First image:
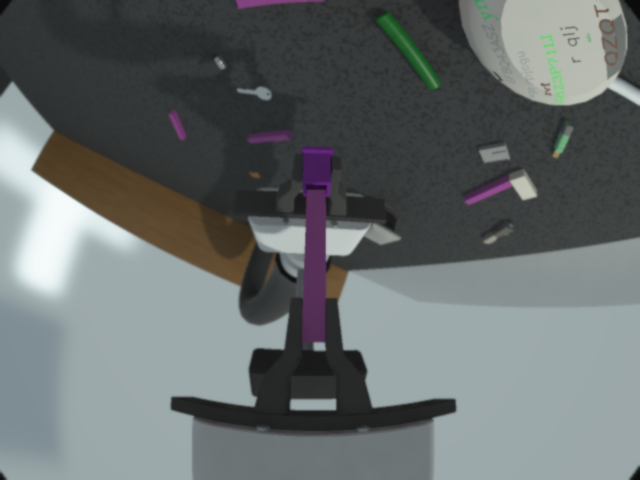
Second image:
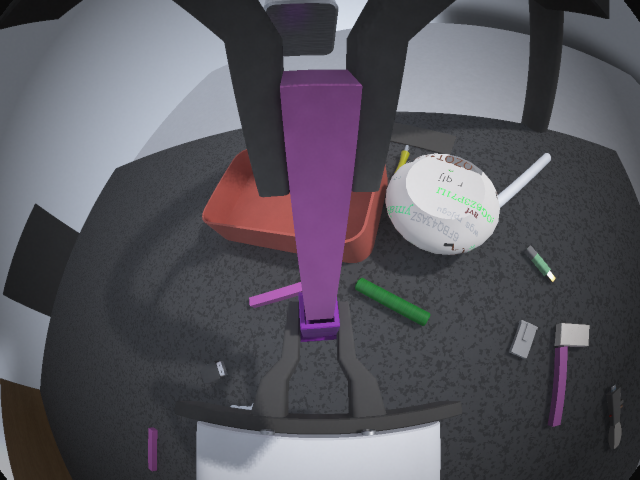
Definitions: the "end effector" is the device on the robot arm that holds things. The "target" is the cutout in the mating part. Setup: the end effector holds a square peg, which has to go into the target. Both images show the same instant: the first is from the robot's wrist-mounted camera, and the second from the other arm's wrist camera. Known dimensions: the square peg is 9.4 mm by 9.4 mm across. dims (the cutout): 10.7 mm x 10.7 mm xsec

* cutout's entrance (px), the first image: [316, 190]
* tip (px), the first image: [316, 195]
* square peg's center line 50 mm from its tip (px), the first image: [314, 290]
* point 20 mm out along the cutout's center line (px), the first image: [315, 225]
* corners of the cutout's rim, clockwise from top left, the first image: [305, 184], [327, 185], [326, 195], [306, 194]
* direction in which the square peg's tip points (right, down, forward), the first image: [0.01, -0.92, 0.40]
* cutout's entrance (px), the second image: [318, 309]
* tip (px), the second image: [318, 306]
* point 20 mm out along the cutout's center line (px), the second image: [319, 290]
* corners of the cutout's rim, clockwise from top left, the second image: [303, 296], [331, 294], [334, 322], [305, 324]
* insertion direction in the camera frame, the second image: [0.00, 0.52, 0.86]
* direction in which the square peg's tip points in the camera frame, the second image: [0.00, 0.61, 0.80]
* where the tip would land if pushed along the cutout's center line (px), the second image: [318, 309]
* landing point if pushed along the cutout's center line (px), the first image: [316, 190]

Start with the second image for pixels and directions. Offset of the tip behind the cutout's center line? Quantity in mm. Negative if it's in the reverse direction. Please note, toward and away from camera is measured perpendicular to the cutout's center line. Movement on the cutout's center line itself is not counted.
0.0

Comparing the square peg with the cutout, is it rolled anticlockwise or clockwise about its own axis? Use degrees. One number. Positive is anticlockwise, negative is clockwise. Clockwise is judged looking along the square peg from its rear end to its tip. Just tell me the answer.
0

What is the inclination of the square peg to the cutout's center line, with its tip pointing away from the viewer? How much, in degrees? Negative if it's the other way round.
-6
